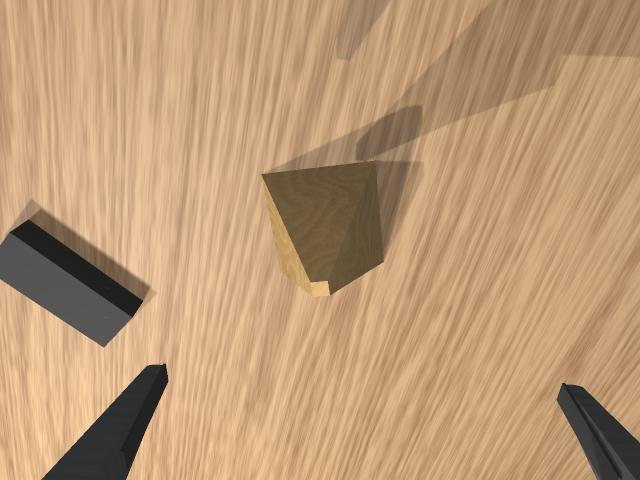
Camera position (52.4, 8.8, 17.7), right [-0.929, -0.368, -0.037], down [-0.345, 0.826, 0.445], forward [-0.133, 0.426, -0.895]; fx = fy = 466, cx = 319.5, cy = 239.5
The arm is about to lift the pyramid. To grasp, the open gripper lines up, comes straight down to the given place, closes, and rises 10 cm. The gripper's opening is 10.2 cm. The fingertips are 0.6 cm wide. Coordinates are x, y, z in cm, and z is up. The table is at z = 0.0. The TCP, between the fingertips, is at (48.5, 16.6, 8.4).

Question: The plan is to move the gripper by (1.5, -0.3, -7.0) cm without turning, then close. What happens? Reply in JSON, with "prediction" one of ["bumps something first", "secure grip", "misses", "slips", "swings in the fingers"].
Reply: {"prediction": "secure grip"}
